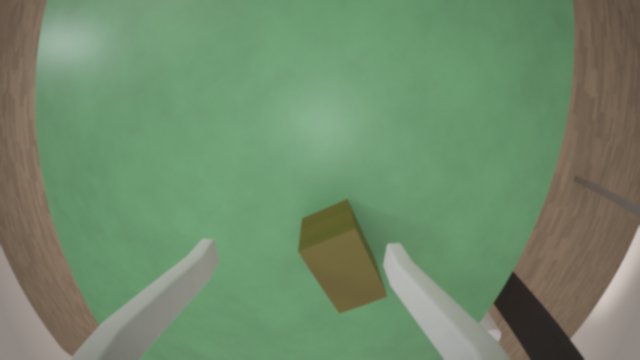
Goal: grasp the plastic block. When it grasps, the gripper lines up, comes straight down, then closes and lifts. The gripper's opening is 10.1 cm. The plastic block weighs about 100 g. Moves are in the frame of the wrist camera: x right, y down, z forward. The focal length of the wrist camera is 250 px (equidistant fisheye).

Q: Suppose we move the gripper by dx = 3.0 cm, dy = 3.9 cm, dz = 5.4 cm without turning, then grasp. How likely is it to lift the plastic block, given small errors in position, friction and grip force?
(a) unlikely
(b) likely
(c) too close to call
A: c

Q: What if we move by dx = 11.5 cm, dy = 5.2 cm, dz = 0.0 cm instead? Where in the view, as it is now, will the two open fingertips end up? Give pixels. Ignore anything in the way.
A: (399, 326) and (512, 302)

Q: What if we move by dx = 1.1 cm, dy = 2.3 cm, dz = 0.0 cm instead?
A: (237, 288) and (400, 289)
